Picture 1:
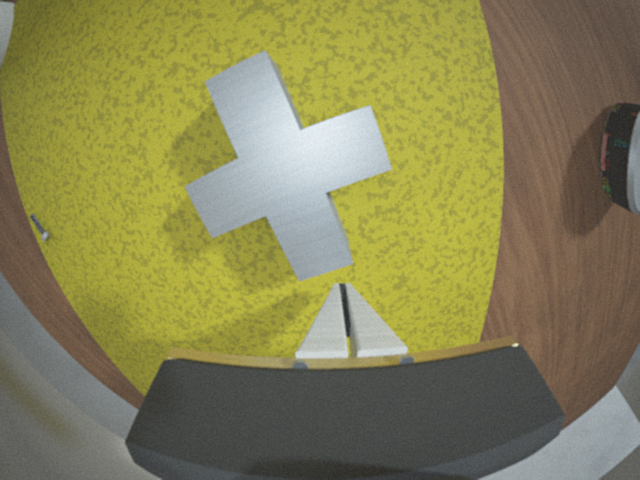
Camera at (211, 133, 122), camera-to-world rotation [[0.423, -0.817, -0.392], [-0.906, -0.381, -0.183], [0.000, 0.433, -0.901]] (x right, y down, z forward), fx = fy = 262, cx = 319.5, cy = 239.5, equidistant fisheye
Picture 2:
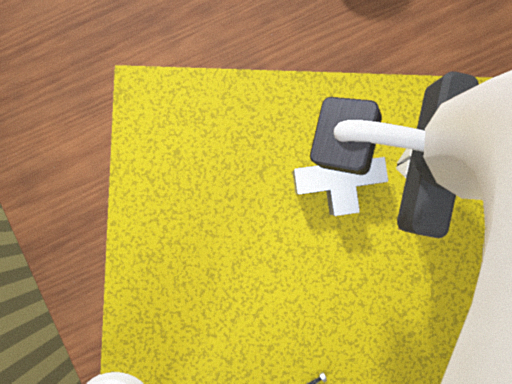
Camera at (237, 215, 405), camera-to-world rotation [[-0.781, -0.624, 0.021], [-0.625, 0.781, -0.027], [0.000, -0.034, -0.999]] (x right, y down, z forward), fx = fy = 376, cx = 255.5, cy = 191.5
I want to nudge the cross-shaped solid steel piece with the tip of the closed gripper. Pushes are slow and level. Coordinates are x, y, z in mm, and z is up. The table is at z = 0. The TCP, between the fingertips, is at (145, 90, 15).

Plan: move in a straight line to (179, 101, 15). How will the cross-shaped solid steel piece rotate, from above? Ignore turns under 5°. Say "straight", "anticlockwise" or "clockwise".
anticlockwise

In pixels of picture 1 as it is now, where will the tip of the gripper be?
(354, 223)

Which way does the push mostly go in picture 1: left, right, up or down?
up

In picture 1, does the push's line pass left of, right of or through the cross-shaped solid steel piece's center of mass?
Right of it

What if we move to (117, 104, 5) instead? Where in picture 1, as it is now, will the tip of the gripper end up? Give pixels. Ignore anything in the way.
(295, 305)

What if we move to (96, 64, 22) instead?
(341, 366)

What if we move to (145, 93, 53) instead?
(339, 343)
